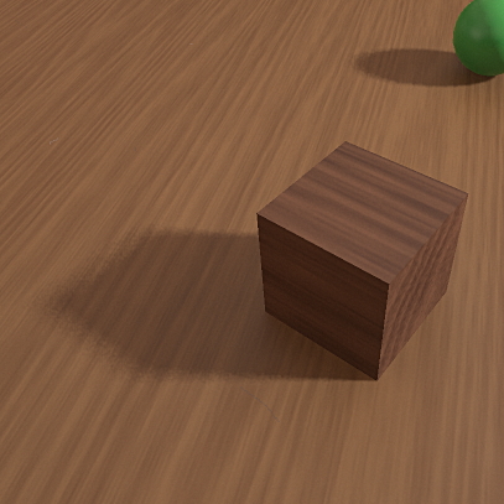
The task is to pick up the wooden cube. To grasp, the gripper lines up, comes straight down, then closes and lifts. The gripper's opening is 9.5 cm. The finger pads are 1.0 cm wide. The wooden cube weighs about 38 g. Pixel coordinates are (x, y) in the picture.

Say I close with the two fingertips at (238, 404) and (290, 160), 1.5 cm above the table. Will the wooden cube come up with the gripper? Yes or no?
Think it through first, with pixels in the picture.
Way in: clear.
The fingers overlap it by 2.5 cm from their tips.
They meet a corner or a slope.
That's too steep for friction to hold.
Answer: No
